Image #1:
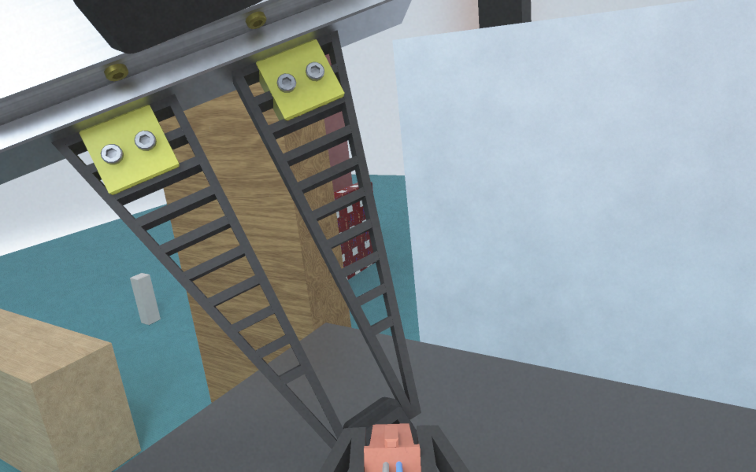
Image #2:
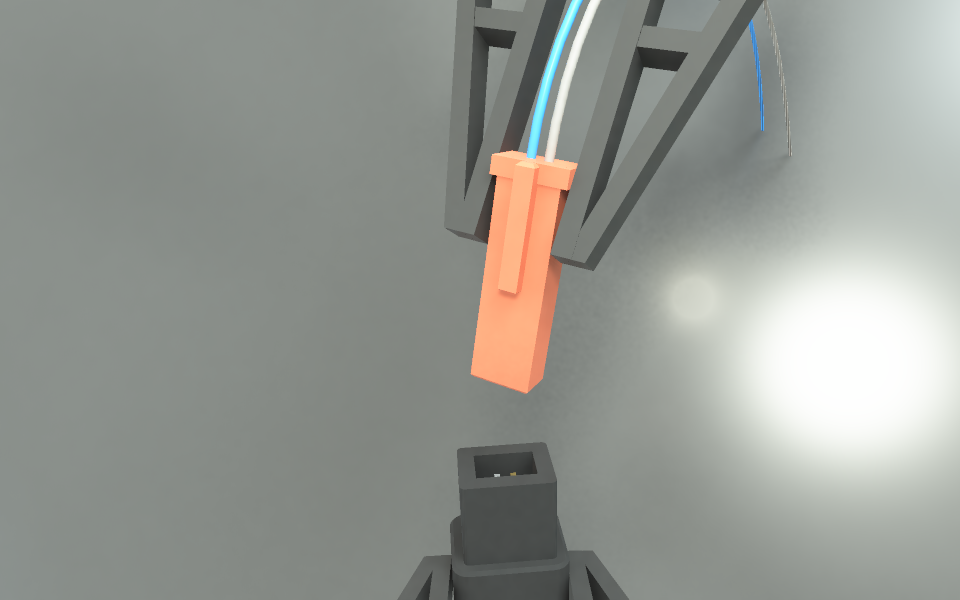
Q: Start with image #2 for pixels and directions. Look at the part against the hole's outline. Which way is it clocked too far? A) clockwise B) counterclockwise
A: A
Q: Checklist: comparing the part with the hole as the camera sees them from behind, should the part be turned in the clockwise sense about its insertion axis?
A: No
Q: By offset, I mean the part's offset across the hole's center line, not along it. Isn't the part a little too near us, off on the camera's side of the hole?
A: Yes
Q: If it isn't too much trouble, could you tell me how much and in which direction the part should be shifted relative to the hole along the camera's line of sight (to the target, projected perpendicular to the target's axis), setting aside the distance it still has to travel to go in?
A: 2 mm away from the camera
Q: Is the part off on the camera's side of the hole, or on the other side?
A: the camera's side
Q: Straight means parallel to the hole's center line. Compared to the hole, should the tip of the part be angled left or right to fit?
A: Right.
